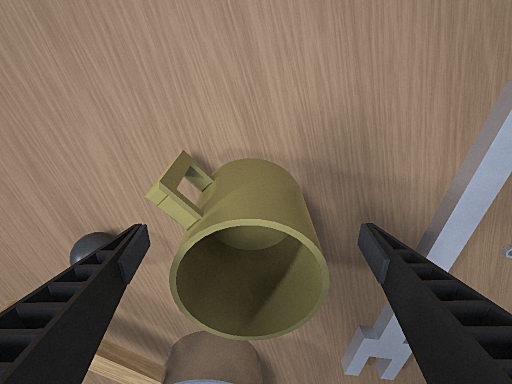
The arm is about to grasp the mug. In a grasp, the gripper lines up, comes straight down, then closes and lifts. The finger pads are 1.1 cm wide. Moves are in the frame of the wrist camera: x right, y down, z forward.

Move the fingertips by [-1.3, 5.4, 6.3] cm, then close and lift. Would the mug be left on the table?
Yes.

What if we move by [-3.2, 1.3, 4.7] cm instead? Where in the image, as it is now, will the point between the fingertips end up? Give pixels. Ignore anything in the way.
[202, 243]

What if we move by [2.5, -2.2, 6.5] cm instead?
[291, 186]

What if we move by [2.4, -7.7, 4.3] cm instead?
[295, 93]

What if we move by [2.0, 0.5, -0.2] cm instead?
[301, 246]
